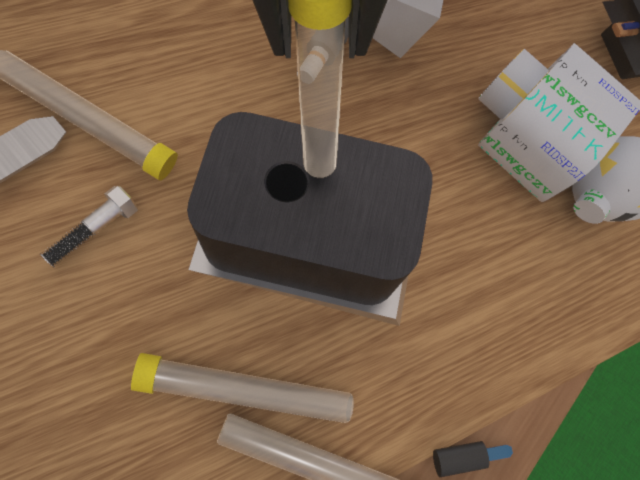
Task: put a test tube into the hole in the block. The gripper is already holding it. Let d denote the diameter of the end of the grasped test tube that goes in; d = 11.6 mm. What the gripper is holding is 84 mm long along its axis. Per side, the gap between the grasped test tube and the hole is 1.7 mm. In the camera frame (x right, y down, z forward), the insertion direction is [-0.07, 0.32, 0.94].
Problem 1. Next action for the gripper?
Swing the test tube's back end 4° right, pivoting on its tip. Move the test tube 11 mm left and 6 mm towards the camera. Then guide it straight in.
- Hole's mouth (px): (286, 181)
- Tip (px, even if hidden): (319, 163)
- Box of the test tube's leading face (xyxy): [305, 150, 334, 177]
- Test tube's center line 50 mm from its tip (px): (319, 77)
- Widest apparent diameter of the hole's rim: 42 px
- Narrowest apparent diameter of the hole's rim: 38 px
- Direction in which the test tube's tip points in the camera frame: [0.00, 0.33, 0.94]
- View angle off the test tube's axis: 27°
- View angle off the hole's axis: 25°
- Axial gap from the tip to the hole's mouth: 5 mm
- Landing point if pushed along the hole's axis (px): (318, 170)
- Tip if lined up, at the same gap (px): (286, 175)
